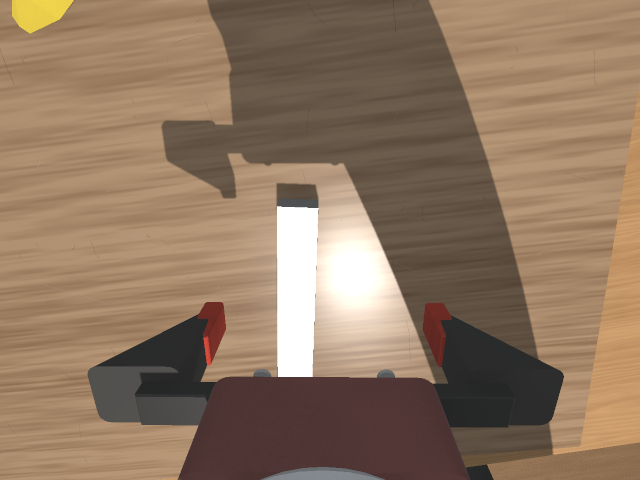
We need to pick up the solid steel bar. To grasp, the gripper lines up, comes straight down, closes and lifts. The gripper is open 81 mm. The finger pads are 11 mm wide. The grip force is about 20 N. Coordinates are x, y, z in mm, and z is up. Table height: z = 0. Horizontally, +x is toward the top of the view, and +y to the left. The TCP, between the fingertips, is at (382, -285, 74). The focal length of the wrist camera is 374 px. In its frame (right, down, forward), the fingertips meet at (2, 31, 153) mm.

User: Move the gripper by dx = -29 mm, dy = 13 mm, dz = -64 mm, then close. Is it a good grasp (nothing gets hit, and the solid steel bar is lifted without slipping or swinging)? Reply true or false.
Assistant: true

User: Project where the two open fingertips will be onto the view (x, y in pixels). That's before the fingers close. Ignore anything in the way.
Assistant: (233, 300) and (369, 300)

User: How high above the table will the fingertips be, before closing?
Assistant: 10 mm
